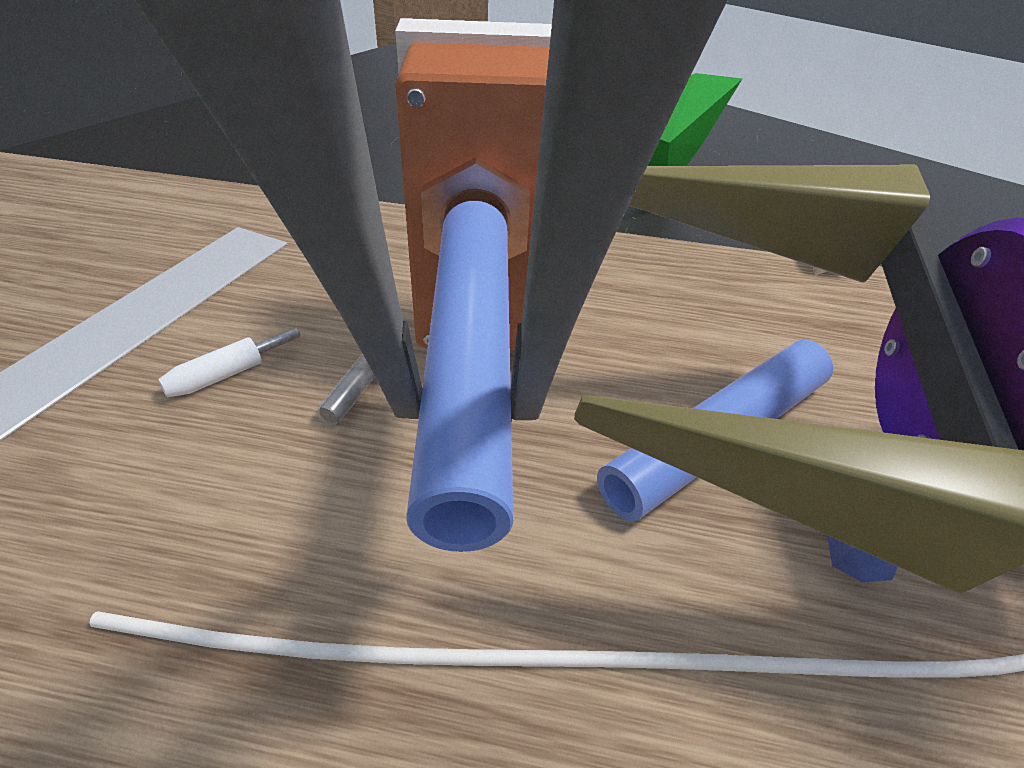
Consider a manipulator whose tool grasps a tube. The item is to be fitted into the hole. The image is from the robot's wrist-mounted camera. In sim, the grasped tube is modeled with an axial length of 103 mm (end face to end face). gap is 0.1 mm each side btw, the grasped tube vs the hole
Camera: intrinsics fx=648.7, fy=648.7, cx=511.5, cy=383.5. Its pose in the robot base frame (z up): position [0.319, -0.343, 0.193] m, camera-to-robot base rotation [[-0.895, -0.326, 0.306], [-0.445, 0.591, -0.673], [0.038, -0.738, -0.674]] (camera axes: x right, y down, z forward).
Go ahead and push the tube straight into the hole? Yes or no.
Yes. It's lined up and straight, so guide it straight in.
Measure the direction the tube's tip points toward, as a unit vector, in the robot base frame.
[0.46, -0.89, 0.00]
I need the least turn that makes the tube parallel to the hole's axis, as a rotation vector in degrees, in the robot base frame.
[0, 0, 0]
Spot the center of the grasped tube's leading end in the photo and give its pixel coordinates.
x=475, y=230
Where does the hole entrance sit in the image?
x=475, y=222
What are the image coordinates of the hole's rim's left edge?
x=443, y=220
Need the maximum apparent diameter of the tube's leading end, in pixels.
64
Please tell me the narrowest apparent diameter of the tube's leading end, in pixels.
57
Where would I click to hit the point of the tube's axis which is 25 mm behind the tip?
x=472, y=278
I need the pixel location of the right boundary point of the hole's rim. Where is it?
x=507, y=224
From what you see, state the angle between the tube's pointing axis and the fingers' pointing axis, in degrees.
65
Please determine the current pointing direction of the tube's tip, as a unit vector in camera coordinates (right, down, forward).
[-0.02, -0.67, 0.74]
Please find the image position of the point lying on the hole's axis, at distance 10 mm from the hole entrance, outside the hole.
x=474, y=239
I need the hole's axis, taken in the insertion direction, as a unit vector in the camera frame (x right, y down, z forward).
[-0.02, -0.67, 0.74]
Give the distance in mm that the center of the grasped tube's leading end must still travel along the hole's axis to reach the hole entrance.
5 mm
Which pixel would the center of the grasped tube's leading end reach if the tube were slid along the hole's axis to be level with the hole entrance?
x=475, y=222
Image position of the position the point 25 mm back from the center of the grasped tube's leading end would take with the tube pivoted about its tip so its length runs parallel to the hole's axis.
x=472, y=278
